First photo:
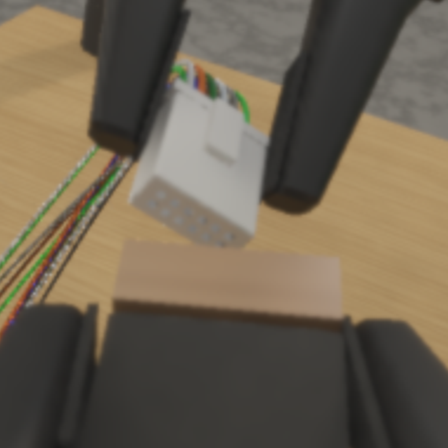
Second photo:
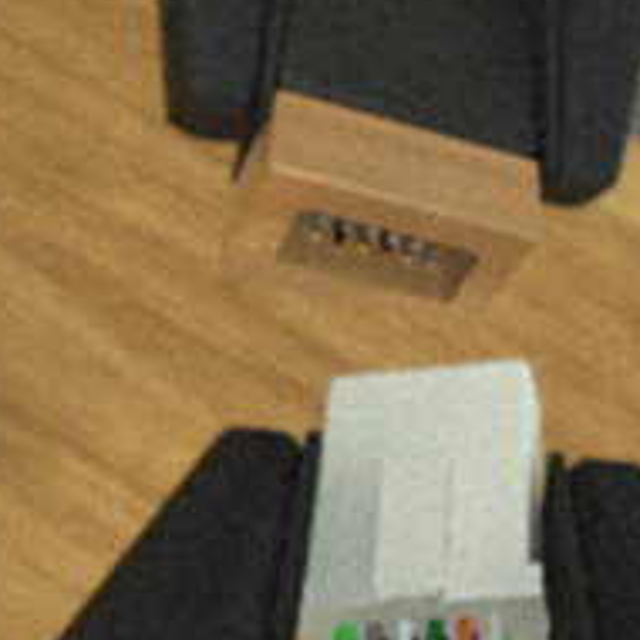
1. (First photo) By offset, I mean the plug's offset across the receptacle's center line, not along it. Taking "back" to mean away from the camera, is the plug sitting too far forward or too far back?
too far back
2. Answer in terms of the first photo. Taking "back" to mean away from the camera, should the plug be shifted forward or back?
forward
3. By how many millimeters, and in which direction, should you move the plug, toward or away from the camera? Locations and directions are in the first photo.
0.9 mm toward the camera
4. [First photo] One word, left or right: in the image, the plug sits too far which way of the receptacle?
left
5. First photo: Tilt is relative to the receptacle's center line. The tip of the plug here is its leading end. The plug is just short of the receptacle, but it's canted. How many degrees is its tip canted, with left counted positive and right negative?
+3°
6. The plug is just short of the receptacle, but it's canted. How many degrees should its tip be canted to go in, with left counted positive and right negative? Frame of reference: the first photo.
-3°
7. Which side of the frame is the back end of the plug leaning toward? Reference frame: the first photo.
Right
